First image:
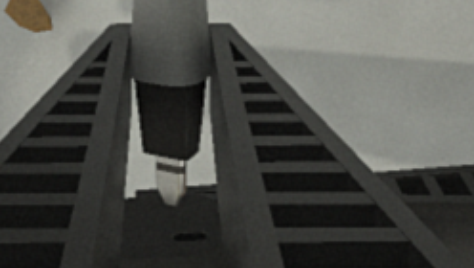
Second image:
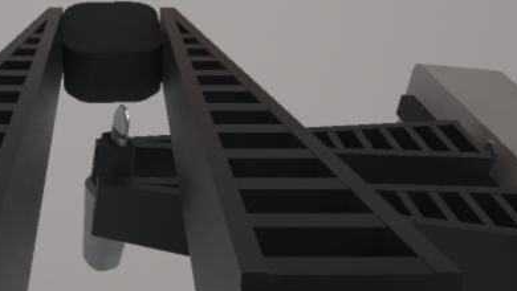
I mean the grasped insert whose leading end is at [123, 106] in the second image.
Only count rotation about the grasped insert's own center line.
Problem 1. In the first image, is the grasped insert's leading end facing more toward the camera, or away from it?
Away
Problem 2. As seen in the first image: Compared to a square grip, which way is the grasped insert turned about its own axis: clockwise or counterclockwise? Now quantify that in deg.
Clockwise, 27 degrees
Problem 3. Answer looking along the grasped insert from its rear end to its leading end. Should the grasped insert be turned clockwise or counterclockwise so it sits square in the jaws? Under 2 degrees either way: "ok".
Counterclockwise
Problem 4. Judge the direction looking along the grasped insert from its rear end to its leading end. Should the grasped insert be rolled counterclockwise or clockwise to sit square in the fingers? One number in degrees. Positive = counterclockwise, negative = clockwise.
27
